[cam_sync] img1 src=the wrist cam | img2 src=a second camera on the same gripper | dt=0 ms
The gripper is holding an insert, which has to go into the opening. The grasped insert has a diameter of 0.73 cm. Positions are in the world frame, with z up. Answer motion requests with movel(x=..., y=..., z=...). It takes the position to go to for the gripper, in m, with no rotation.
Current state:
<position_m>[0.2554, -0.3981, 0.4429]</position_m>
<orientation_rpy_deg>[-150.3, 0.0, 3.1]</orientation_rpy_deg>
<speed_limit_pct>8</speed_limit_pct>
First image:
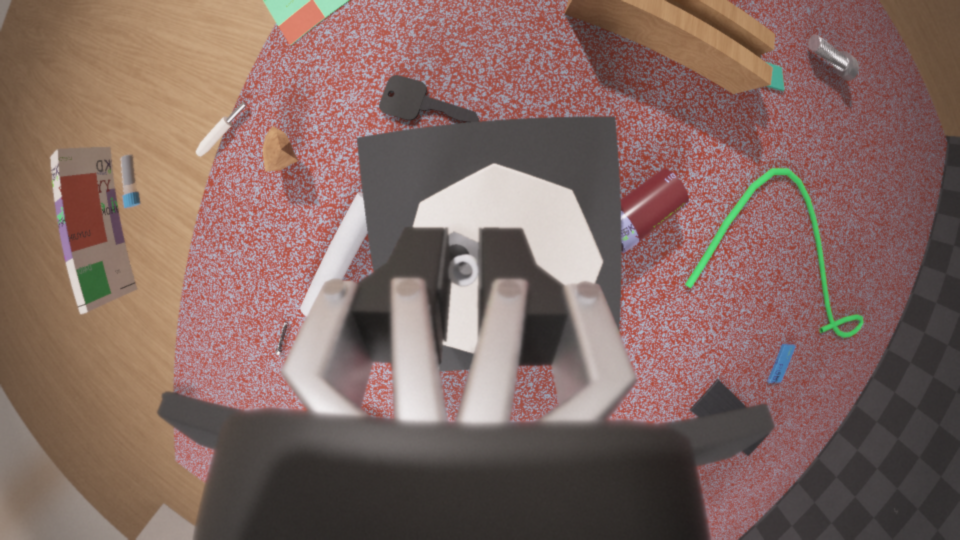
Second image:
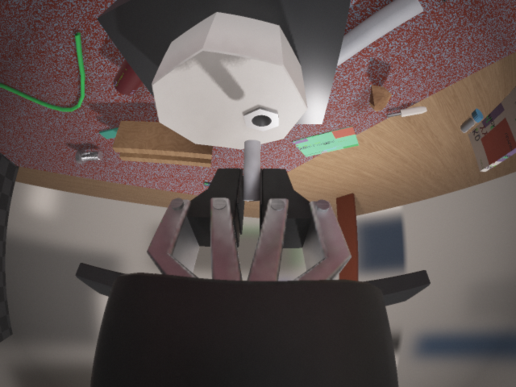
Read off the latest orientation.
[-150.3, 0.0, 3.1]
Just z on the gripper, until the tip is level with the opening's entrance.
movel(x=0.2554, y=-0.3981, z=0.4310)
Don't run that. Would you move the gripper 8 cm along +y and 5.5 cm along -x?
movel(x=0.2004, y=-0.3181, z=0.4429)
